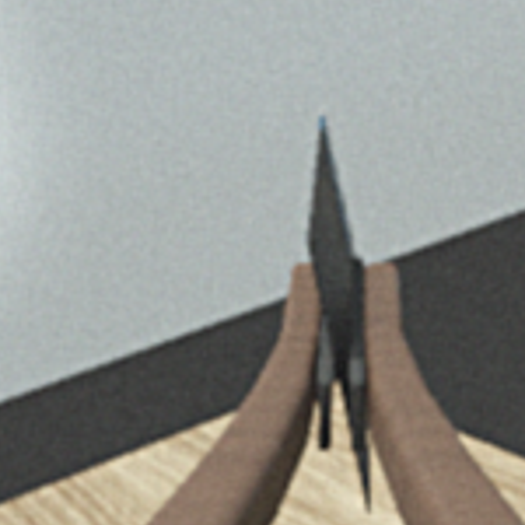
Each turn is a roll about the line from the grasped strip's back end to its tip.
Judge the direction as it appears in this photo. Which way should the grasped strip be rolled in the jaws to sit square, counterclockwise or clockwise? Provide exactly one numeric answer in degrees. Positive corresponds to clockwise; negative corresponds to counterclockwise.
12
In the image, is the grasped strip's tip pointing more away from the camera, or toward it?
Away
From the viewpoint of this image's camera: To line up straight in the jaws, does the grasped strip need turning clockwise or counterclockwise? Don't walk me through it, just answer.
Clockwise
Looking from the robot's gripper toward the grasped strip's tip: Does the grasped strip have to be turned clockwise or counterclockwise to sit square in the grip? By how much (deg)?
12° clockwise
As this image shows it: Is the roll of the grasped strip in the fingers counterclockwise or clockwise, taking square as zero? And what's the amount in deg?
12° counterclockwise
